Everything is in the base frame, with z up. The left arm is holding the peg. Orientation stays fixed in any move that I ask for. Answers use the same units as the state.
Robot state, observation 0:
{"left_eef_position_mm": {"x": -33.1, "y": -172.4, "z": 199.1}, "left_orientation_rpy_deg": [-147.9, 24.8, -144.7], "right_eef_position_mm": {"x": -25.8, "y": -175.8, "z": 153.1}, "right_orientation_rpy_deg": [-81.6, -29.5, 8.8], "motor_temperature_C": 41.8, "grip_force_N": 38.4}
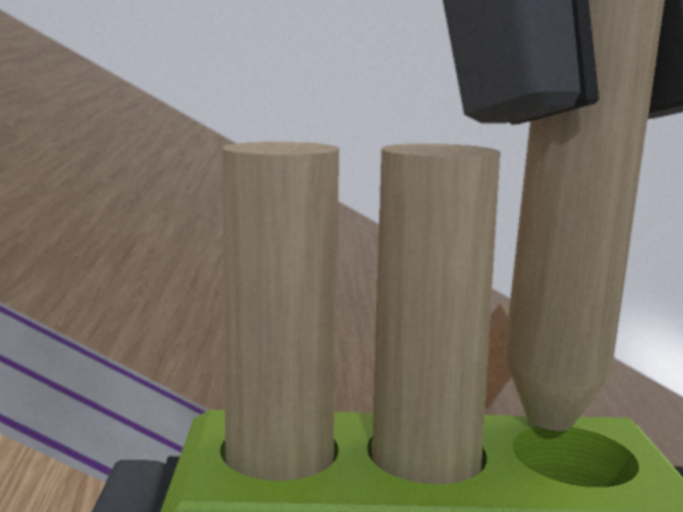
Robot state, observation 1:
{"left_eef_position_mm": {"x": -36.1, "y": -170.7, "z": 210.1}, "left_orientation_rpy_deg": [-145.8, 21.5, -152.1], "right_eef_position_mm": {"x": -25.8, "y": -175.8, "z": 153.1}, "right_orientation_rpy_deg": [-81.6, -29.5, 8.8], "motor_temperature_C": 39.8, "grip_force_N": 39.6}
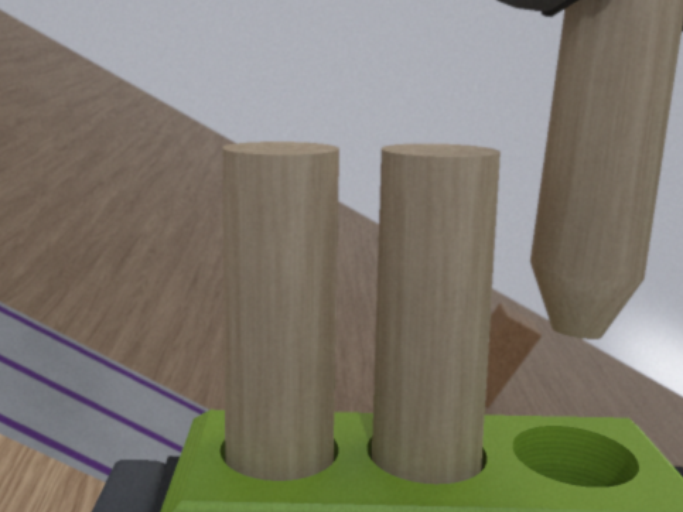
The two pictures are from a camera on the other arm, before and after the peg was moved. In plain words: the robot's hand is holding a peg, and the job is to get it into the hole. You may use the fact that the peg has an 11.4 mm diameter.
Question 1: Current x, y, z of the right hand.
{"x": -25.8, "y": -175.8, "z": 153.1}
